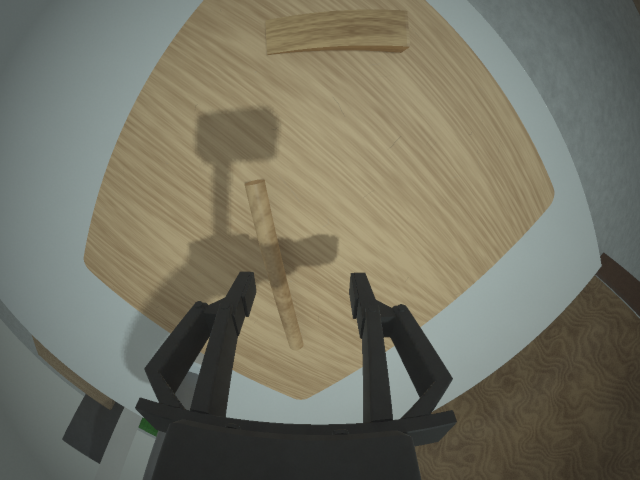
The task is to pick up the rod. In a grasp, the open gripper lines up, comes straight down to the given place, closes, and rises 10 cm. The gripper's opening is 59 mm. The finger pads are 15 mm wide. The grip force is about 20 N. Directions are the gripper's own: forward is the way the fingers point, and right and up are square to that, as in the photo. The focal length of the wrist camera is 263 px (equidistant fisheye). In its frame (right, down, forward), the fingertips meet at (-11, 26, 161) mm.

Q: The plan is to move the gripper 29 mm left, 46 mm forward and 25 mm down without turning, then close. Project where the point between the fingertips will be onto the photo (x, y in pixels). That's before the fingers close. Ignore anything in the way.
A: (271, 274)

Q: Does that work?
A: No

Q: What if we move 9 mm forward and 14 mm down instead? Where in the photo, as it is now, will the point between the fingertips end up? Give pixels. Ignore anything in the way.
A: (303, 291)

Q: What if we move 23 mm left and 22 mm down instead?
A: (269, 308)

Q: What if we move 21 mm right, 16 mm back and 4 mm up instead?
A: (337, 294)

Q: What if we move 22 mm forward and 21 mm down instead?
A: (304, 288)

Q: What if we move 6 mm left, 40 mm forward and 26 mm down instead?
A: (297, 279)

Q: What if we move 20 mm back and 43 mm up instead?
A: (297, 233)

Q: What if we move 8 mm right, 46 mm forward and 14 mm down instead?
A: (315, 263)

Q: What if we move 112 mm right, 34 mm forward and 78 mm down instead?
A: (425, 325)
